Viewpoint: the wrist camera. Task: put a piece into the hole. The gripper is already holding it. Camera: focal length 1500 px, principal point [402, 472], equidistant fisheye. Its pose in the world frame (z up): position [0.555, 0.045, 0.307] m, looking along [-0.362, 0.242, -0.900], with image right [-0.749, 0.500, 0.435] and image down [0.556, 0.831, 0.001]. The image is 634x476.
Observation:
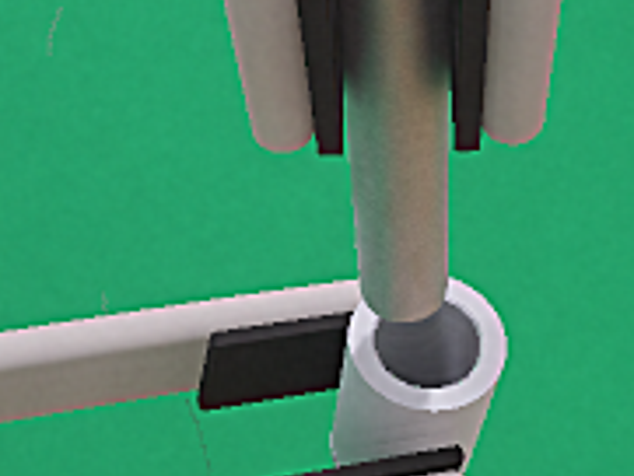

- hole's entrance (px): [428, 340]
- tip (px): [403, 284]
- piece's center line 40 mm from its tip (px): [395, 55]
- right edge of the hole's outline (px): [480, 352]
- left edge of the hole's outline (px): [375, 327]
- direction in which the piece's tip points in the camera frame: [0.02, 0.42, 0.91]
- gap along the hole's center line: 11.4 mm
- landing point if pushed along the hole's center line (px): [392, 335]

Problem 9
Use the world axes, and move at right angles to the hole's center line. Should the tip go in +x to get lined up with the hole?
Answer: no

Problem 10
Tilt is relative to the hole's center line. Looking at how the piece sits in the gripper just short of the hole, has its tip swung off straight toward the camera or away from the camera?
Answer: Its tip has swung 2° away from the camera.

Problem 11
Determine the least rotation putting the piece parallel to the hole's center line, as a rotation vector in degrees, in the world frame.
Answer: [-5, -5, -3]

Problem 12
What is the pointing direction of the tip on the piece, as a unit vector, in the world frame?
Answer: [-0.11, 0.58, -0.81]

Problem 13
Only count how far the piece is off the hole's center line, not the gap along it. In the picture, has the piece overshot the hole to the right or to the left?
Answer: It has overshot to the left.
